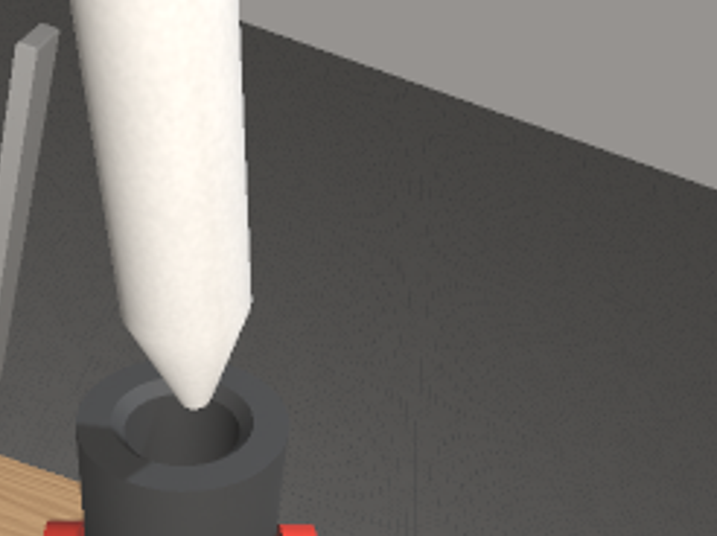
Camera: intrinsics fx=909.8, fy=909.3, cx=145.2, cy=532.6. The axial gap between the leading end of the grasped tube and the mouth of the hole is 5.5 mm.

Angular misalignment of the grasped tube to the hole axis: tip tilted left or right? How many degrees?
right, 6 degrees
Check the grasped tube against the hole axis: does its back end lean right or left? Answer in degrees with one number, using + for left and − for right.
6
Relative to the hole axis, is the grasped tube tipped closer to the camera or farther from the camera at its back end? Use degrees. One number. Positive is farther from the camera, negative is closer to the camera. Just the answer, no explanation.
-1
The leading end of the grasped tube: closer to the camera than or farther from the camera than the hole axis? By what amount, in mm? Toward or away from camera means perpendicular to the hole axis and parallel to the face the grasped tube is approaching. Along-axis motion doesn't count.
closer, 3.2 mm
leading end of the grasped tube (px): (195, 399)
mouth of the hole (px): (182, 419)
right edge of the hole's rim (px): (240, 420)
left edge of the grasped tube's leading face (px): (180, 400)
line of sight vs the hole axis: 52 degrees
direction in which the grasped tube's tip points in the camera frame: [0.12, 0.69, 0.71]
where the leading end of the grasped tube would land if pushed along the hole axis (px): (194, 435)
